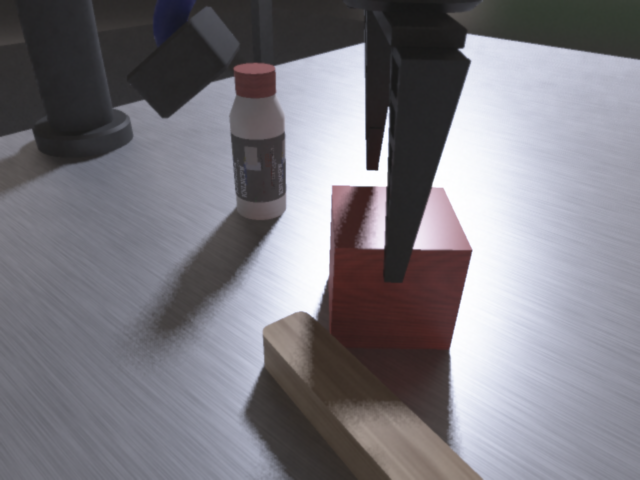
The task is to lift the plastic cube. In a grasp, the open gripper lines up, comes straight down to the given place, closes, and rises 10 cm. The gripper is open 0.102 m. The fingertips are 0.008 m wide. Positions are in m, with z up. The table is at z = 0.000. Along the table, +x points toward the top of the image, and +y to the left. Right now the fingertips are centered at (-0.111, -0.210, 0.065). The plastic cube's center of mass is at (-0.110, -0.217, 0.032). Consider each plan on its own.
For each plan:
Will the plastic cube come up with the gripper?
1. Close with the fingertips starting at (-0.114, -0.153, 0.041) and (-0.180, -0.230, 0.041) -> No
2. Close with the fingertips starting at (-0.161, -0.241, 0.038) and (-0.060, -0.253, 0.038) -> Yes
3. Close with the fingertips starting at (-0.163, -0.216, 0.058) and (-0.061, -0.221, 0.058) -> Yes
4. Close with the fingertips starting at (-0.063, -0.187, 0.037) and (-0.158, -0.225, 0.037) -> Yes
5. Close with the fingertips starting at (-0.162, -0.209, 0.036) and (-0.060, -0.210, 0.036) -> Yes
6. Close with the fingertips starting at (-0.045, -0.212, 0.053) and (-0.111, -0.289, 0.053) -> No
